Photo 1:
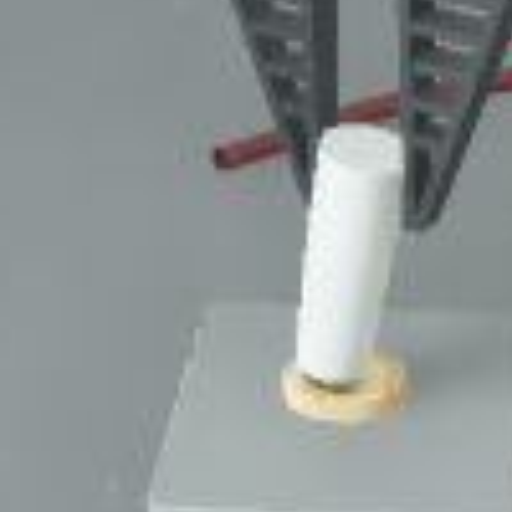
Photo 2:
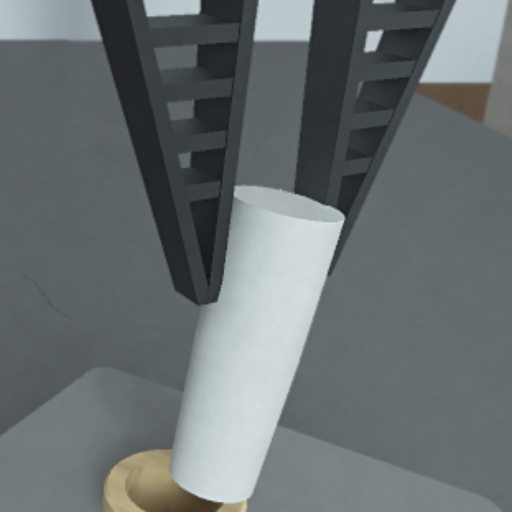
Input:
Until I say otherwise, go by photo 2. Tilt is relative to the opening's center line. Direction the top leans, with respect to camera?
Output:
Away from the camera.
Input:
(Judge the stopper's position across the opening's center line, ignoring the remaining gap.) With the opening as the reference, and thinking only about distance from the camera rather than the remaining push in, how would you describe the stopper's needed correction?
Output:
Further from the camera
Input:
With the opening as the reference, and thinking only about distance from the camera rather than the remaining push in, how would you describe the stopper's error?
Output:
Closer to the camera than the target
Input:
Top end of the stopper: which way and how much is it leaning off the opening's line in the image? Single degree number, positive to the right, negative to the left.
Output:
8.5°
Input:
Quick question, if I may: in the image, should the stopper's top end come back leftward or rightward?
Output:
It should come back 8.5° leftward.
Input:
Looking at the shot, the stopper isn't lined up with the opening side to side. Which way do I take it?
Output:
Left
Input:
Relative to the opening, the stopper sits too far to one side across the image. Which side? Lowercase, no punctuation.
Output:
right
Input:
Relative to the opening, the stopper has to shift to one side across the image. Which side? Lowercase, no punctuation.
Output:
left
